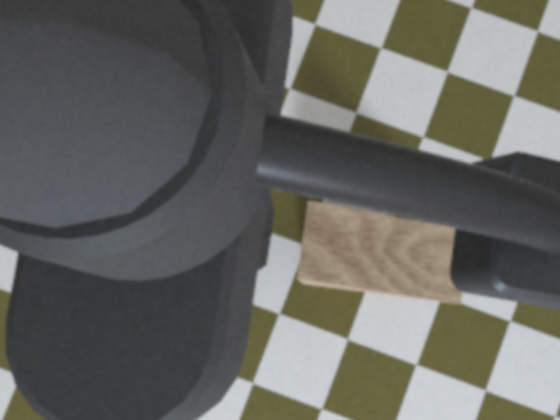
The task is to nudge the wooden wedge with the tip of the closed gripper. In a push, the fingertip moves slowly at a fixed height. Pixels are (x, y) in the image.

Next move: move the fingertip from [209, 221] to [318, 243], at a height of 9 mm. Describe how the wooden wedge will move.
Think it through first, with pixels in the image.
In the image, it goes mostly right.
The center of mass is at [365, 252].
The push's line passes through the center of mass.
Pushing right, through the center of mass, slides it with almost no turn.
Answer: It slides along with almost no turn.
